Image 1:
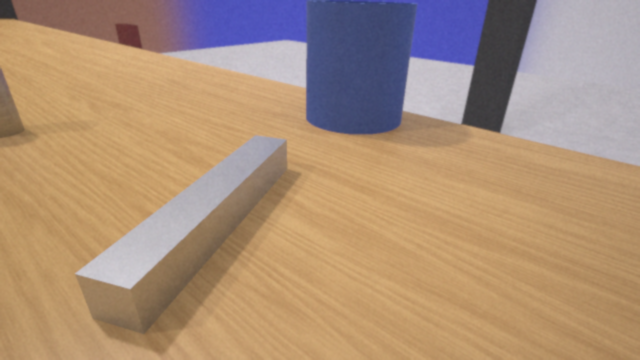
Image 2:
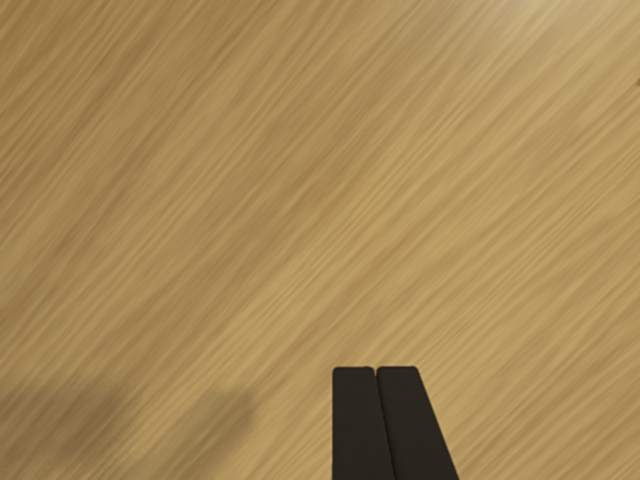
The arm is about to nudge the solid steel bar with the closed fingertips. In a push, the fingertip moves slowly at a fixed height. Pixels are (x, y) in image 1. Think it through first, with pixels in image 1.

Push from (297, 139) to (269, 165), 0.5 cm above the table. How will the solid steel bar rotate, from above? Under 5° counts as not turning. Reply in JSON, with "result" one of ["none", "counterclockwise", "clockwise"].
Center of mass: (217, 203)
The line of the push goes through the center of mass.
That leaves almost no lever to turn it.
Answer: {"result": "none"}
